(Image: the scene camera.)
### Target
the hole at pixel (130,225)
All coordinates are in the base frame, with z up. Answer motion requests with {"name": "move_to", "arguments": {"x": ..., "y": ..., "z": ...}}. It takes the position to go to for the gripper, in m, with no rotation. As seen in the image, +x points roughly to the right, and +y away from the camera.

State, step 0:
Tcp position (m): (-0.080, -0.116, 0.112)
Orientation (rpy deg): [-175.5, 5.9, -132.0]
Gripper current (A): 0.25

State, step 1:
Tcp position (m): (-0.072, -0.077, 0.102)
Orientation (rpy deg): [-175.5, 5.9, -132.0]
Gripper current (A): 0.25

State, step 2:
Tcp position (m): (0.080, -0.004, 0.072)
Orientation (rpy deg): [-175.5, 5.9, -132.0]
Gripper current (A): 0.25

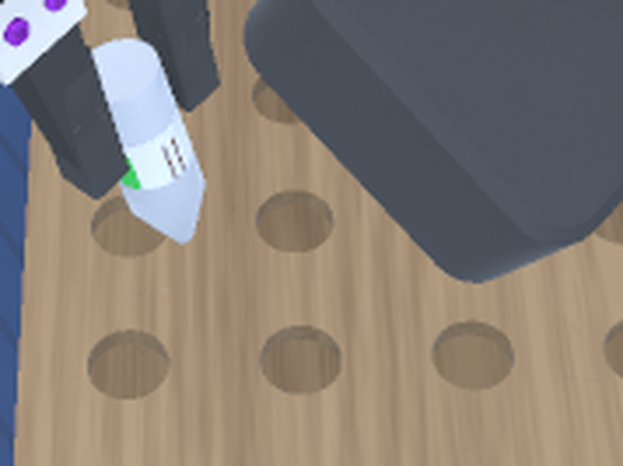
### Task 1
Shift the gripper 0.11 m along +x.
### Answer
{"name": "move_to", "arguments": {"x": 0.190, "y": -0.004, "z": 0.072}}
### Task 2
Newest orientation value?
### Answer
[-175.5, 5.9, -132.0]
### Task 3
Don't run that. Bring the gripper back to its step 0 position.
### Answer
{"name": "move_to", "arguments": {"x": -0.080, "y": -0.116, "z": 0.112}}
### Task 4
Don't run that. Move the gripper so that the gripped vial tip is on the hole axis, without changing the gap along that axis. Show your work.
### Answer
Now at (0.080, -0.004, 0.072)
Move by (-0.011, 0.011, 0.000)
x: 0.080 - 0.011 = 0.069
y: -0.004 + 0.011 = 0.007
z: 0.072 + 0.000 = 0.072
So: {"name": "move_to", "arguments": {"x": 0.069, "y": 0.007, "z": 0.072}}
